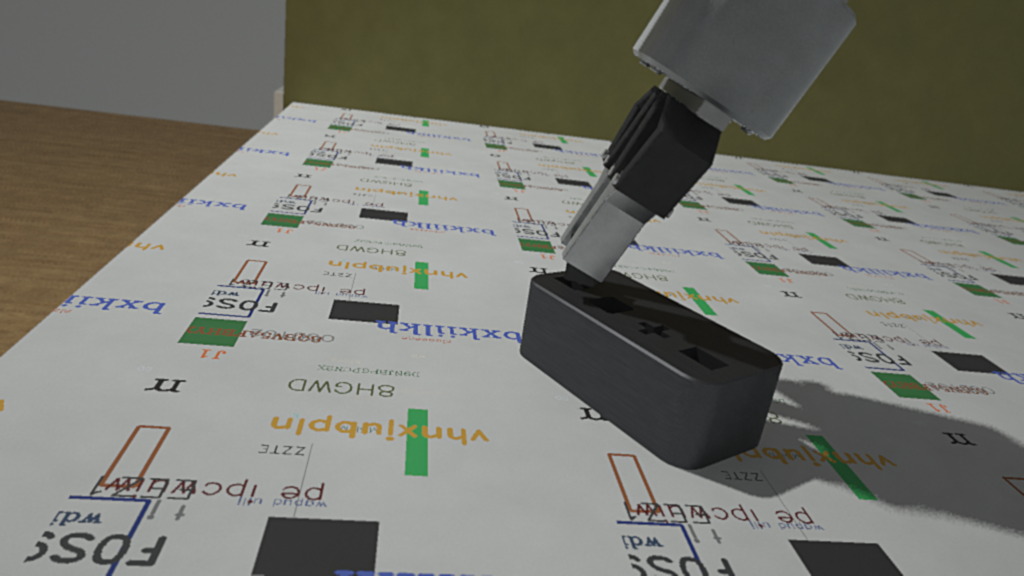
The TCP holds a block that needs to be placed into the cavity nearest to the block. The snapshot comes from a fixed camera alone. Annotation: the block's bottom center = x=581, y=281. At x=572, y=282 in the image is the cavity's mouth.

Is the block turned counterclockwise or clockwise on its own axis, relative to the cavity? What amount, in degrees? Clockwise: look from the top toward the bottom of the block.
27° counterclockwise
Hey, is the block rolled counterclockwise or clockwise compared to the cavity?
counterclockwise
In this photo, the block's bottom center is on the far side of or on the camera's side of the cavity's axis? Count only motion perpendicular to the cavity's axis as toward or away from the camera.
camera's side
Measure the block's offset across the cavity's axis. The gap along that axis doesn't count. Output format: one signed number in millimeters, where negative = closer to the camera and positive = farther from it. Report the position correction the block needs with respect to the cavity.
4.3
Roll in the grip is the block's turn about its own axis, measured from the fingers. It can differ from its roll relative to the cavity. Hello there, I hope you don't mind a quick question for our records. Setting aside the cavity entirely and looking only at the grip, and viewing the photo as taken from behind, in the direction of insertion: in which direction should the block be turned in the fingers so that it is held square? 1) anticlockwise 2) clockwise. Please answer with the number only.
1
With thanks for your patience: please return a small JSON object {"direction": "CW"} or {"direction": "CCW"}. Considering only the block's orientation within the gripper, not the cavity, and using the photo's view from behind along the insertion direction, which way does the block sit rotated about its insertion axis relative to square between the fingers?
{"direction": "CW"}
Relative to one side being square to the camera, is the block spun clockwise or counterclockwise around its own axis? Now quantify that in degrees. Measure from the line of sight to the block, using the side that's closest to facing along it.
18° clockwise
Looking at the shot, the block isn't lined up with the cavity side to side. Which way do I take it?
Left
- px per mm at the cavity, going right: 2.1
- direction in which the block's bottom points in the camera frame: [-0.14, 0.92, 0.36]
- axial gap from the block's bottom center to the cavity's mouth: 3.0 mm
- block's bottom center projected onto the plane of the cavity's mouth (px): x=580, y=287
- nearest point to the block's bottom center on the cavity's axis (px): x=573, y=276
